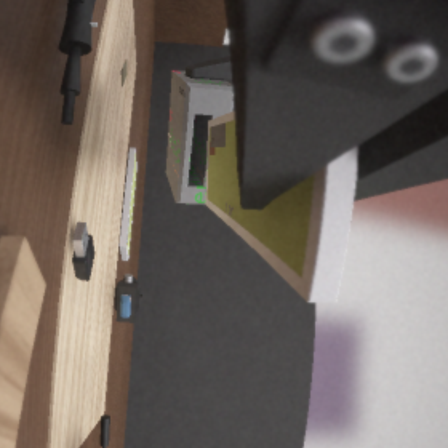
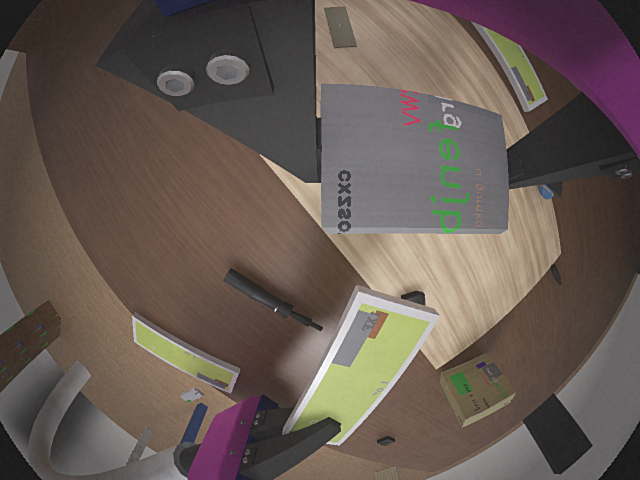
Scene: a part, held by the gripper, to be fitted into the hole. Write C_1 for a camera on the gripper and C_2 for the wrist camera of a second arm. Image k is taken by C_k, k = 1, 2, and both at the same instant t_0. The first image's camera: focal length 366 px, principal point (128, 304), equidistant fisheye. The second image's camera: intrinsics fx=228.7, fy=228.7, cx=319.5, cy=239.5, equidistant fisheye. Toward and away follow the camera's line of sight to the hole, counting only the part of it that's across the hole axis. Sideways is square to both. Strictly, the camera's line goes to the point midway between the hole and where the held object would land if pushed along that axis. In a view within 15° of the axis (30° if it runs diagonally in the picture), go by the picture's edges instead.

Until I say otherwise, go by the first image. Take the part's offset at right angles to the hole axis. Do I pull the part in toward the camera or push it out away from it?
Push it out away from the camera, 5.2 mm.

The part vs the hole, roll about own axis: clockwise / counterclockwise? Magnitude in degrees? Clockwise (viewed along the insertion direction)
1° counterclockwise

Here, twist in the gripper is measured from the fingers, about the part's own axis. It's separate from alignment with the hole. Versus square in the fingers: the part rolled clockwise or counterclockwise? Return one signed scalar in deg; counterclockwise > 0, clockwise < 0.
-1

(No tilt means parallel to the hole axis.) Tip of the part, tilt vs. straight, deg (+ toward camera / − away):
-19°

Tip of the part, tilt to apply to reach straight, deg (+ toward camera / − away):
19°

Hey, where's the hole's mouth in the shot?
(199, 152)

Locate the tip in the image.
(213, 163)

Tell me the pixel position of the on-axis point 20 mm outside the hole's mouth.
(206, 164)

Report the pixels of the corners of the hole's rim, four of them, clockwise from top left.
(194, 114), (211, 115), (203, 187), (187, 186)

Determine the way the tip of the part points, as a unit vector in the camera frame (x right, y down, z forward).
[0.03, -0.41, 0.91]

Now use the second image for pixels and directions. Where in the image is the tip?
(401, 301)

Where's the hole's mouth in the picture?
(418, 229)

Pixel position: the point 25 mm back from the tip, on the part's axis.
(378, 341)

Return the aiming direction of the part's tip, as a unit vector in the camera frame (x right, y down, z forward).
[0.34, -0.92, -0.21]

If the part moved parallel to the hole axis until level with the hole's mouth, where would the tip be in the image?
(406, 229)

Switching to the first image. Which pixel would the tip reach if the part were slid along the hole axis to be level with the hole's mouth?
(200, 142)
